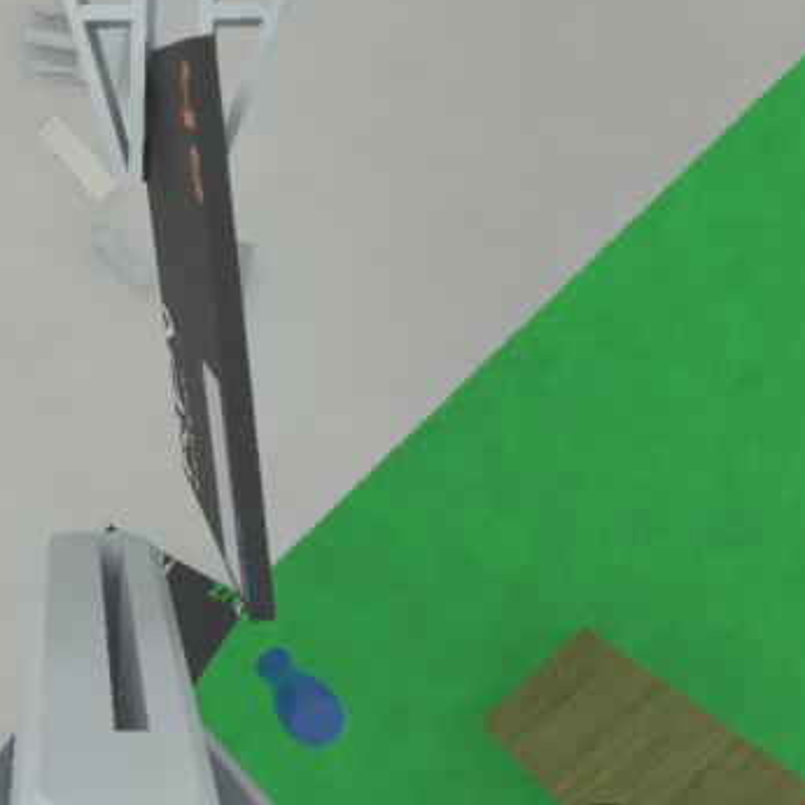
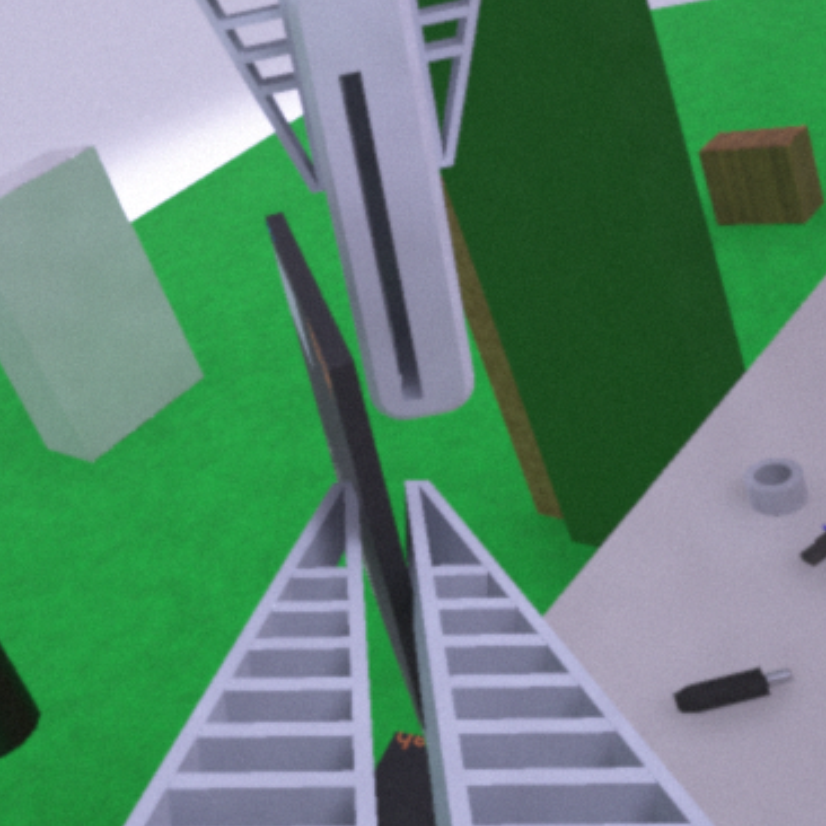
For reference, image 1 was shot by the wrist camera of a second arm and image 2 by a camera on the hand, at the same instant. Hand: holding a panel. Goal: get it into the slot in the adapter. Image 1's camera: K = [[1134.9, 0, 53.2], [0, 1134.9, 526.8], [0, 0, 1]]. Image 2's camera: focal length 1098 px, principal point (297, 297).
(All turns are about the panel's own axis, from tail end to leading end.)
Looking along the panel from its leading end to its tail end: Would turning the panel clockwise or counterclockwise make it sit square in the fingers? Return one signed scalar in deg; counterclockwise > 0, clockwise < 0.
12
